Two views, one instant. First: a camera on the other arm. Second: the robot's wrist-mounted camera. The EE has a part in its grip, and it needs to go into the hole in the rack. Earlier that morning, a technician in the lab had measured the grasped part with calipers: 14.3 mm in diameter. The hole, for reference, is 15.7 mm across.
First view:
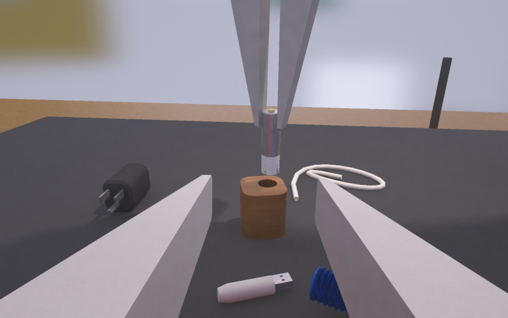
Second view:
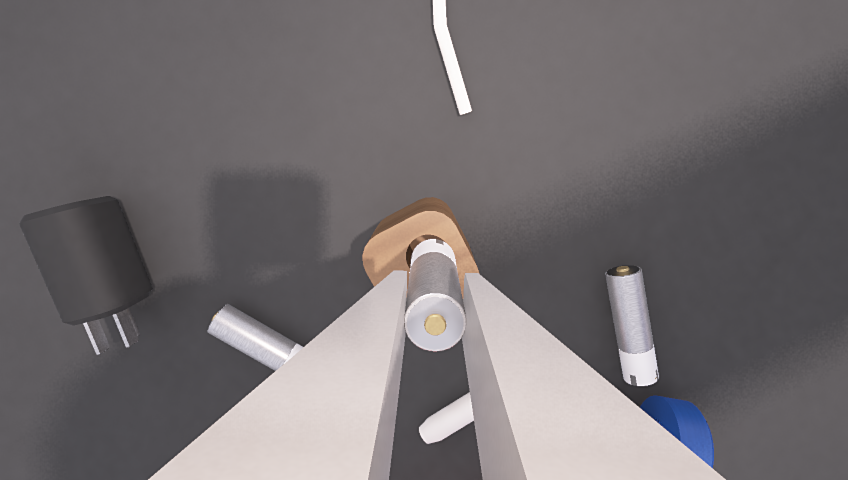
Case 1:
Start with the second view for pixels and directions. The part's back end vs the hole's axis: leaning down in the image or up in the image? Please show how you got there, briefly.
Tip at [433, 259]
50 mm back along its center line: [435, 323]
If it were straight, that would be at [434, 314]
The difference has a component of 8.9 px down in the image
At about 4.17 px/mm, that's 8.9 / 4.17 = 2.1 mm
Its back end leans asin(2.1 / 50) = 2° that way, so its tip points up in the image
So: down
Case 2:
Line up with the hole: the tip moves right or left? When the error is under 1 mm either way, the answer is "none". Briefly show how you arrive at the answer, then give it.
Tip at [433, 259], hole at [428, 256]
Gap along the axis ≈ 9.9 mm
Pushed straight in, it lands at [432, 252]
Its miss has a component of 4.6 px right
Scale that way ≈ 2.88 px/mm
Offset = 4.6 / 2.88 = 1.6 mm
So: left
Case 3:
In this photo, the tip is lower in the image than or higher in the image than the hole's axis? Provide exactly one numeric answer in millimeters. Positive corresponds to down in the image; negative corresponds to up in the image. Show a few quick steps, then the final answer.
Tip at [433, 259], hole at [428, 256]
Gap along the axis ≈ 9.9 mm
Pushed straight in, it lands at [432, 252]
Its miss has a component of 3.8 px up in the image
Scale that way ≈ 2.79 px/mm
Offset = 3.8 / 2.79 = 1.4 mm
So: -1.4
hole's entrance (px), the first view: [267, 183]
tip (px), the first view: [270, 171]
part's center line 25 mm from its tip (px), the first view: [270, 142]
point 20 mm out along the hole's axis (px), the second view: [428, 272]
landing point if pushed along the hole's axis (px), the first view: [269, 182]
